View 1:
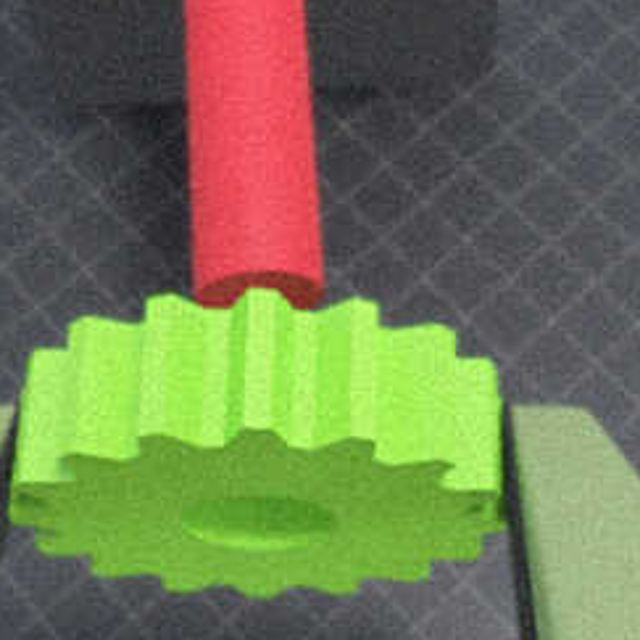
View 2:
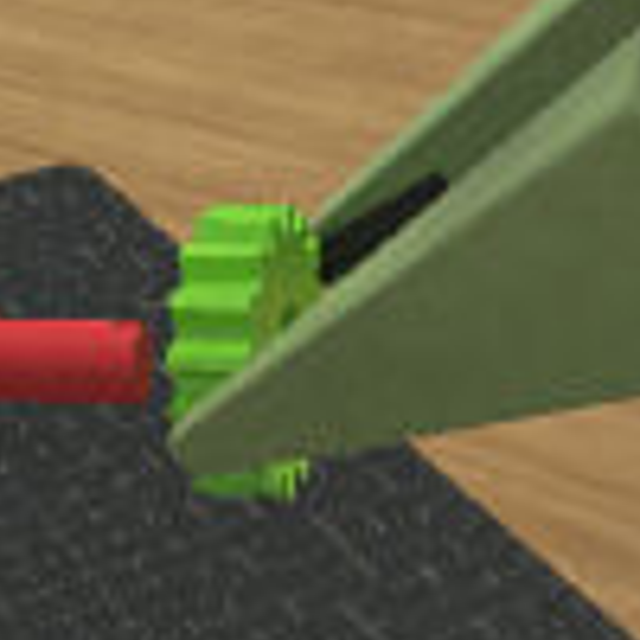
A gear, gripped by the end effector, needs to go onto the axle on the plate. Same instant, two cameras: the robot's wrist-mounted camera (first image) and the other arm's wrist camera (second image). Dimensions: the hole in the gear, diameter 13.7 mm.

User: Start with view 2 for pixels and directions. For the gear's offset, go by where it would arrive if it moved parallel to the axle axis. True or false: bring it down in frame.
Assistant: True
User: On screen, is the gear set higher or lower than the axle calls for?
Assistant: higher
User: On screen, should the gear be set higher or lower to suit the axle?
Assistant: lower
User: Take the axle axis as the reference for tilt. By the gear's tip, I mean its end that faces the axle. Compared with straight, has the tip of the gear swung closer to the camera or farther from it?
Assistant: farther
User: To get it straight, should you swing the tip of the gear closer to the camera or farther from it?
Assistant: closer
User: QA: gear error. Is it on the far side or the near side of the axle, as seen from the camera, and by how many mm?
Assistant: Near side, 1.4 mm
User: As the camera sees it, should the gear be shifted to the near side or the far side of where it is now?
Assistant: the far side
